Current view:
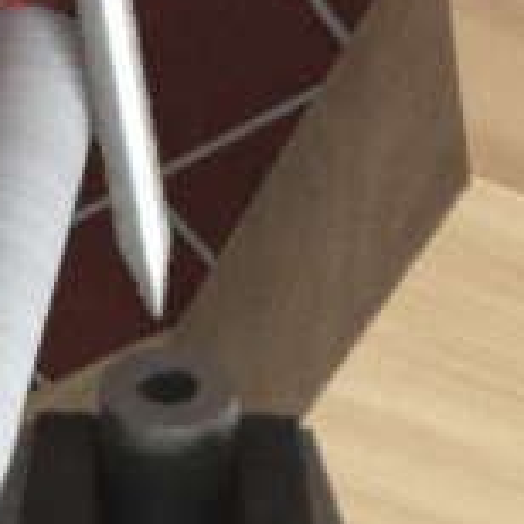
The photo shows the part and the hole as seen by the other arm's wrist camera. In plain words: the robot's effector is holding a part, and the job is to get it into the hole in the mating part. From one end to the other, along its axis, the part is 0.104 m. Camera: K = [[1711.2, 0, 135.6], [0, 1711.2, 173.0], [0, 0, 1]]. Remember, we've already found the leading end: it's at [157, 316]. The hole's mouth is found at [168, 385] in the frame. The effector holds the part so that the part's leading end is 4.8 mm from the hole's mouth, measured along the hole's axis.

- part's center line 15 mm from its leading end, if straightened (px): [157, 168]
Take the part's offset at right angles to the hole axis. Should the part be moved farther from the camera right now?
No
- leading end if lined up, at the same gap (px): [168, 340]
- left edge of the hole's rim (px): [136, 385]
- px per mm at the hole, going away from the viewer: 6.5
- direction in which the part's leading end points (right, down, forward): [0.16, 0.97, 0.20]
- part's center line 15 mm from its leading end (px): [129, 154]
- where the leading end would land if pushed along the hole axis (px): [157, 361]
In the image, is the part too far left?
Yes
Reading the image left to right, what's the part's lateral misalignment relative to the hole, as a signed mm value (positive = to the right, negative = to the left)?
-1.0 mm
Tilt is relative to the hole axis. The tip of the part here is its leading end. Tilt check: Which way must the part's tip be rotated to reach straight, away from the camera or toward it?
The tip must be rotated 16° away from the camera.
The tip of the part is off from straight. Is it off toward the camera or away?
toward
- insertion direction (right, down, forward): [0.00, 0.88, 0.47]
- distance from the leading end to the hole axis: 4.0 mm
